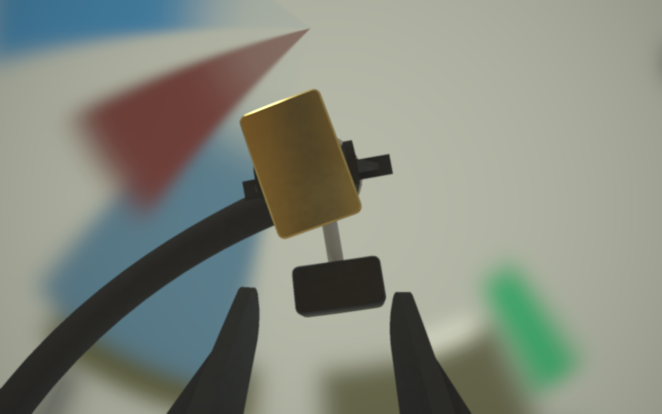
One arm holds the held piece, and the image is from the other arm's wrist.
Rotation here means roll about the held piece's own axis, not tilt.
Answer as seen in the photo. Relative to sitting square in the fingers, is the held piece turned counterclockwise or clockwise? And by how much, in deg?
counterclockwise, 9°
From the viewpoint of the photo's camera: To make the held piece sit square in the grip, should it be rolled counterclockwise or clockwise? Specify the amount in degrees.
clockwise, 9°
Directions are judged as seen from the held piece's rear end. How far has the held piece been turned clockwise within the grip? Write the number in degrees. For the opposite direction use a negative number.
+9
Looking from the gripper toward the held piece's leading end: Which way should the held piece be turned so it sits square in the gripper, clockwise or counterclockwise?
counterclockwise
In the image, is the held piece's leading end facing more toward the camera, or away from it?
toward
